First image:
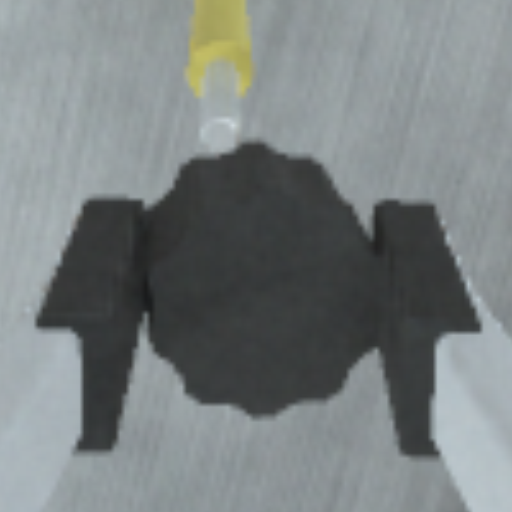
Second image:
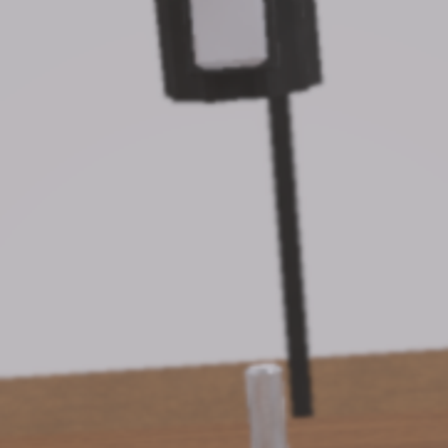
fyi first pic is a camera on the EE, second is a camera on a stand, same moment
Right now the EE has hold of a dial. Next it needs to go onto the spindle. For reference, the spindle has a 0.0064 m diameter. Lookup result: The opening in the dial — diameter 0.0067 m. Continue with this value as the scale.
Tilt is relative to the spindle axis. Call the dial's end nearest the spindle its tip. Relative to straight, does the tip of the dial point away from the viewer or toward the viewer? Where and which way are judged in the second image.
away
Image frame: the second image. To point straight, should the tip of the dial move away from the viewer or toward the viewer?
toward
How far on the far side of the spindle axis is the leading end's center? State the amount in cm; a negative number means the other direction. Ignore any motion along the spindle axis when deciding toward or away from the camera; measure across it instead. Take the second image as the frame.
-0.35
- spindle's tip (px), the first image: (220, 137)
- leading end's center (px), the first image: (249, 245)
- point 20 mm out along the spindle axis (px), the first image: (220, 178)
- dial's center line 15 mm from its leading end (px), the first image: (265, 298)
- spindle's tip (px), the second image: (263, 366)
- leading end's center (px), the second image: (243, 90)
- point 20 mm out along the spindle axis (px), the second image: (254, 252)
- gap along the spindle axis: 4.77 cm
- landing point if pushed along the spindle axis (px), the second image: (266, 370)
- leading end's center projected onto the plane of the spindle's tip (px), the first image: (242, 133)
